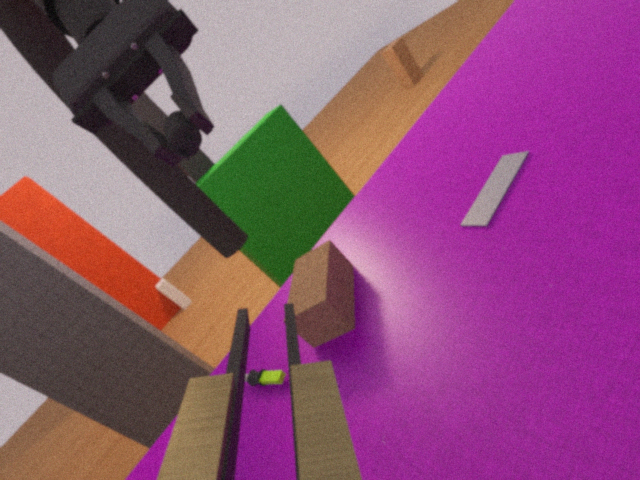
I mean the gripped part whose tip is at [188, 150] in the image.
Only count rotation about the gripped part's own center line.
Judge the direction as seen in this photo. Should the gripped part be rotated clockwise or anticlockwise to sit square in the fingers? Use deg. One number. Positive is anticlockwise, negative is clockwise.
-19
